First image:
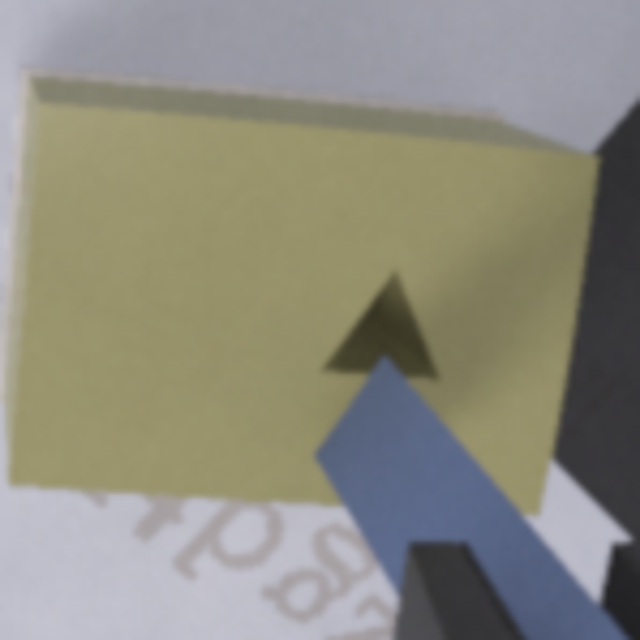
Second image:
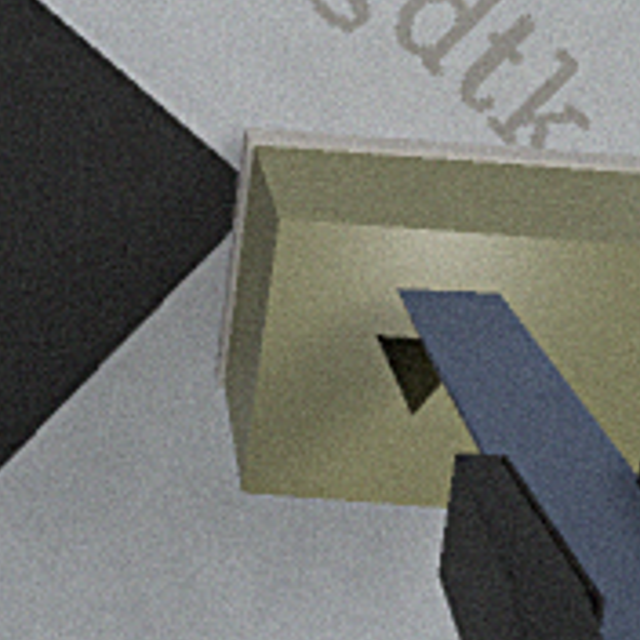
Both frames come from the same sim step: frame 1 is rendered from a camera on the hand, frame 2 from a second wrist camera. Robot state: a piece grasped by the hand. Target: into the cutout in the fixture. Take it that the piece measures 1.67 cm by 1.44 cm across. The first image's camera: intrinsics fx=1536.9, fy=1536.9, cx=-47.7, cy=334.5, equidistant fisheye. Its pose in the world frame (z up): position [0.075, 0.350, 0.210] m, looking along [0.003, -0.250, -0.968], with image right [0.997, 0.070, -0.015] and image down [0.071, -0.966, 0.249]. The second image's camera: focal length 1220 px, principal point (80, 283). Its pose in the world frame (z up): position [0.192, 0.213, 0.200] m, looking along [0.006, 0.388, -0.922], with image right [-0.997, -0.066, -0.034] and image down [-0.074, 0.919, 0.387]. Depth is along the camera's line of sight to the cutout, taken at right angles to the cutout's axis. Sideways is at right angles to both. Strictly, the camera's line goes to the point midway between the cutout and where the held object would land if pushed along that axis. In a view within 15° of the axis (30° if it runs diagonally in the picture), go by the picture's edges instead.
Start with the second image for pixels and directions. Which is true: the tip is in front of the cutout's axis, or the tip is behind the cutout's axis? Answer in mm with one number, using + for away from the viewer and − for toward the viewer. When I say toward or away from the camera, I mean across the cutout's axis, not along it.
-8

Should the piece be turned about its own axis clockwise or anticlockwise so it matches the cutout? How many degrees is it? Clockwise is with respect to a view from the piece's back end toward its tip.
clockwise, 2°
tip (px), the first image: (376, 423)
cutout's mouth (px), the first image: (386, 340)
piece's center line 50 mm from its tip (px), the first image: (490, 578)
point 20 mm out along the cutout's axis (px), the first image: (426, 381)
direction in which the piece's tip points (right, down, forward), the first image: [0.01, -0.27, 0.96]
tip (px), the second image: (443, 317)
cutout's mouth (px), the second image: (422, 365)
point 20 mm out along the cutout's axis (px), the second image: (450, 423)
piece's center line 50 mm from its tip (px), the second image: (537, 472)
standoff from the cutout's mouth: 4 mm
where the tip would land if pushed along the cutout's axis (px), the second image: (438, 308)
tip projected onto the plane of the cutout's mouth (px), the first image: (369, 414)

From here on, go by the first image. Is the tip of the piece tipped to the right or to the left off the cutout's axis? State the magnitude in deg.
0°
